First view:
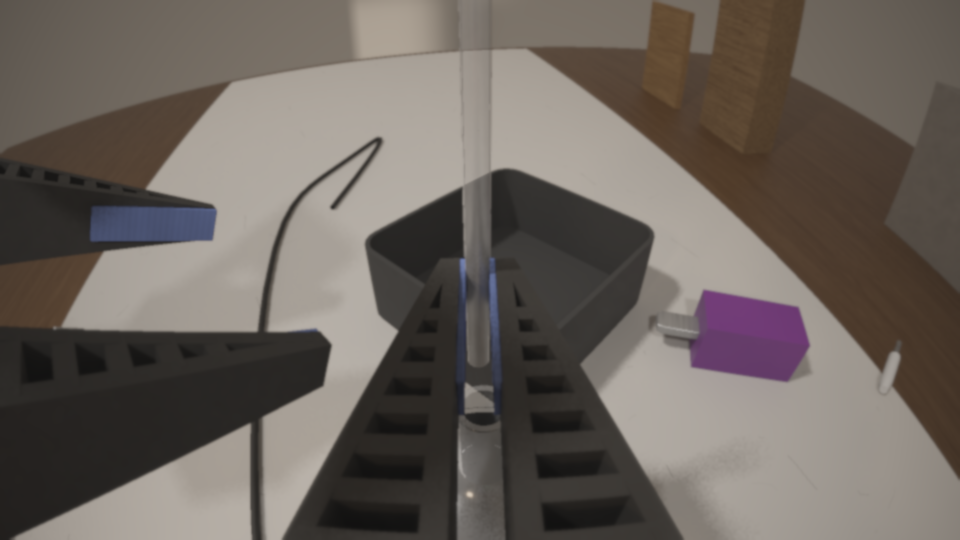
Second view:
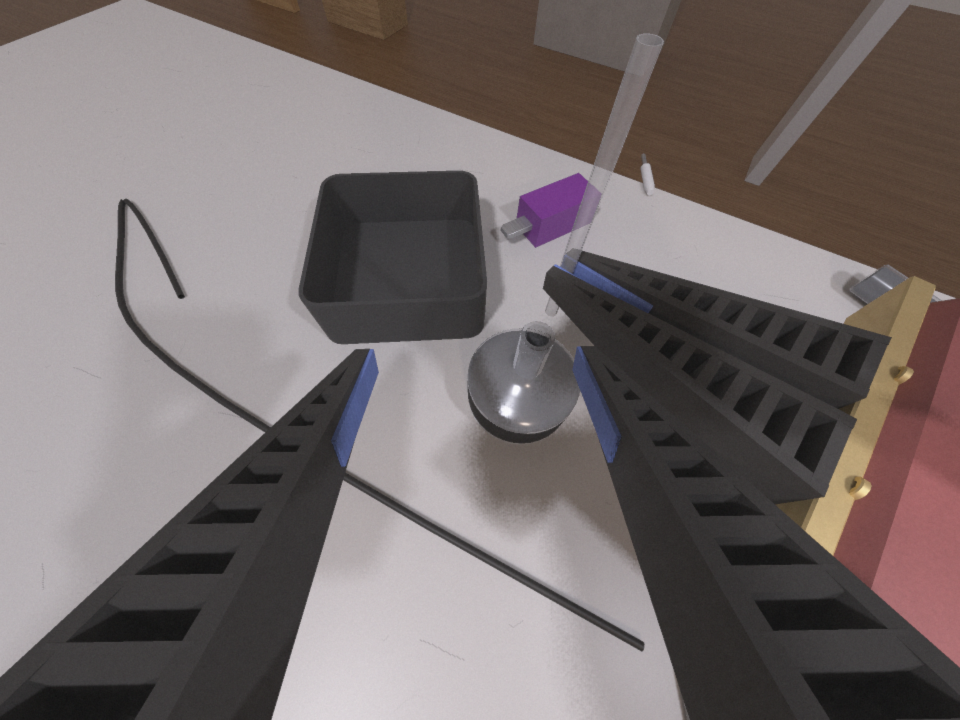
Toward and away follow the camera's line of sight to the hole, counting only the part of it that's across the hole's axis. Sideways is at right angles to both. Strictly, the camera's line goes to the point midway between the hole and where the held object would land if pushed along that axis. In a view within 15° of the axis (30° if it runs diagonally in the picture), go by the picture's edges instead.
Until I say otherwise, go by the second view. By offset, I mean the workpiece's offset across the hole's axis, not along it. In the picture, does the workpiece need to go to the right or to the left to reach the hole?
It needs to go to the left.
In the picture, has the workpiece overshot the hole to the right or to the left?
It has overshot to the right.
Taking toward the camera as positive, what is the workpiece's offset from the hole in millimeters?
2.0 mm
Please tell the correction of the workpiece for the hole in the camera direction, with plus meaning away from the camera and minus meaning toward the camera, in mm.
+2.0 mm
